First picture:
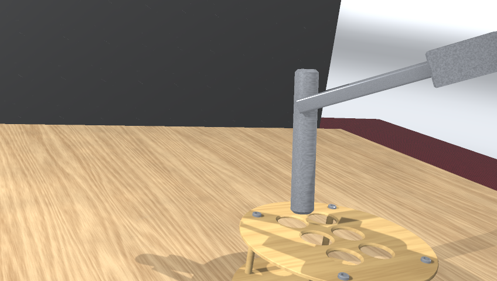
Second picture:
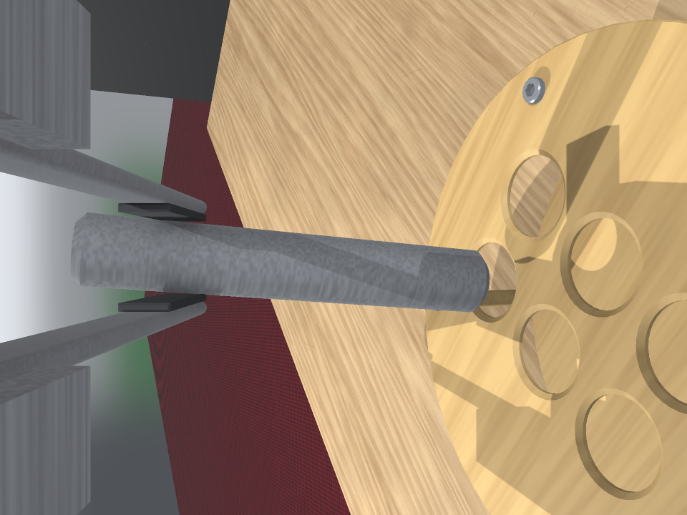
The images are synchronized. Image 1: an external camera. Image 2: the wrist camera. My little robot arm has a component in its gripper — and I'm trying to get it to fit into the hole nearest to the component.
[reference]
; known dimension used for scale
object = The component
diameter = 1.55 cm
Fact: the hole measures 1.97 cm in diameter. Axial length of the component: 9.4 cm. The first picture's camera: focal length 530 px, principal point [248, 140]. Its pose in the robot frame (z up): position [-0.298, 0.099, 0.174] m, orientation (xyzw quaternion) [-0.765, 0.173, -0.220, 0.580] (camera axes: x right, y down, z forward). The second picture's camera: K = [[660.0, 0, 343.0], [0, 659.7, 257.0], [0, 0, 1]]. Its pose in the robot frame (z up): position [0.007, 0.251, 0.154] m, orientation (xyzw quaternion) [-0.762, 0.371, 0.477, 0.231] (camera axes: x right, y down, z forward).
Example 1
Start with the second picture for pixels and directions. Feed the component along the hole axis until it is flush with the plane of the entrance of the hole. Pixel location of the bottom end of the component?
[502, 281]
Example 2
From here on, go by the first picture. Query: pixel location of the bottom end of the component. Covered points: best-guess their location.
[302, 212]
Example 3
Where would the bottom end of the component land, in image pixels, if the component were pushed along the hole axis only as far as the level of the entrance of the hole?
[300, 223]
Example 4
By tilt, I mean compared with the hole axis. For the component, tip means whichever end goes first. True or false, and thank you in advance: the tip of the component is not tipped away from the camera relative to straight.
True
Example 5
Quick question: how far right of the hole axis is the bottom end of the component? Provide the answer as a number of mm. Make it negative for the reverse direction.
5
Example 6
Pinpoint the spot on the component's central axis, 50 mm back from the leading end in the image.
[304, 137]
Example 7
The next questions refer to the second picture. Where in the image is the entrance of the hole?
[488, 279]
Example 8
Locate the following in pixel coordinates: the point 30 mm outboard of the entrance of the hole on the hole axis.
[389, 282]
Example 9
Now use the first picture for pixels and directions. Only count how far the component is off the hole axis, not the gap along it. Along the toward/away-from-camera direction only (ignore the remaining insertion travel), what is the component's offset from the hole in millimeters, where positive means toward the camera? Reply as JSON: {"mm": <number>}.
{"mm": 1}
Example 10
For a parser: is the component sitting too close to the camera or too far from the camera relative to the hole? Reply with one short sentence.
It is too close to the camera.
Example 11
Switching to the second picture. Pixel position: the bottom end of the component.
[477, 281]
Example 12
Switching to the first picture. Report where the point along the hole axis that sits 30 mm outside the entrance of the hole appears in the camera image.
[299, 178]
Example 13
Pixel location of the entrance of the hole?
[292, 221]
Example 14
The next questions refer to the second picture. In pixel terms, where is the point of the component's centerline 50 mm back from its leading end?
[281, 265]
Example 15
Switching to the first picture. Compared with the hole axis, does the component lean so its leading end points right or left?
Right
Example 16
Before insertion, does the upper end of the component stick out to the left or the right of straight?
left
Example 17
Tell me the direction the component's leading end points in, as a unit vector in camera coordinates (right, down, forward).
[-0.02, 0.99, 0.10]
